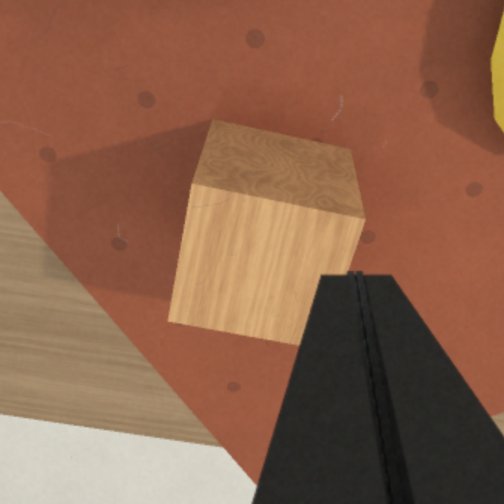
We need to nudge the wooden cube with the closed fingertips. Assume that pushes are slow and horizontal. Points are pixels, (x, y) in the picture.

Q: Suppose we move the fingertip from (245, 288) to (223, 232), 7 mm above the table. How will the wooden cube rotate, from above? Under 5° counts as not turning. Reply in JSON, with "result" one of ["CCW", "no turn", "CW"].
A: {"result": "CW"}
